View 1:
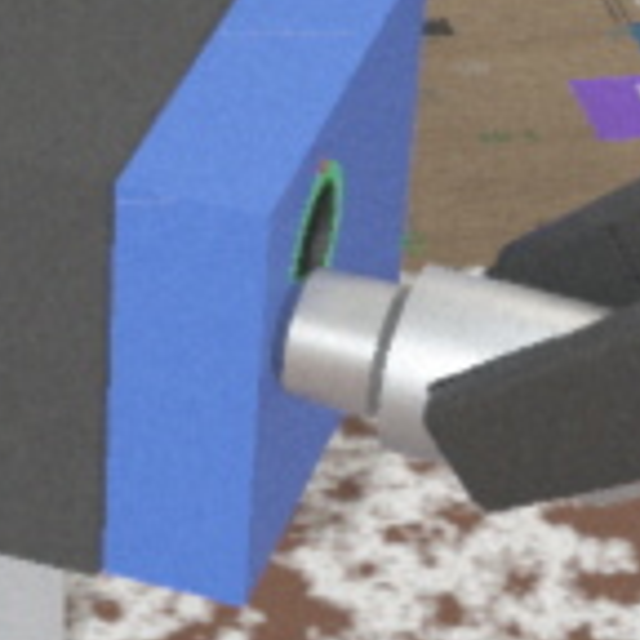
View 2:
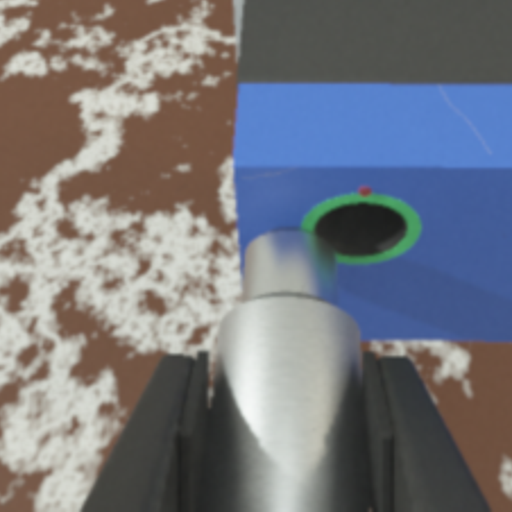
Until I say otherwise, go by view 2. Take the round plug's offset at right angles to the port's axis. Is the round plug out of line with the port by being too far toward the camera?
No
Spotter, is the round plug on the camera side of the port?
No
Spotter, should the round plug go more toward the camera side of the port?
Yes
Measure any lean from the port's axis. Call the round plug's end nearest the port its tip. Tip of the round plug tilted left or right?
Right
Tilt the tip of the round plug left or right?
Left
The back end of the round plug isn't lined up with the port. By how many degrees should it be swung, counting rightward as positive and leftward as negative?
+2°
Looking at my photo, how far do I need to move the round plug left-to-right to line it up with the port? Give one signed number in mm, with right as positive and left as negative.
+11.4 mm
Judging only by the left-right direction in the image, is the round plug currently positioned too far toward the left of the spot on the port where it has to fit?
Yes
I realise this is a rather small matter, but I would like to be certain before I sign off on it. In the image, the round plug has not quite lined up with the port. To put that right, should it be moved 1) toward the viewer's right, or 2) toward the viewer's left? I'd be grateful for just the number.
1
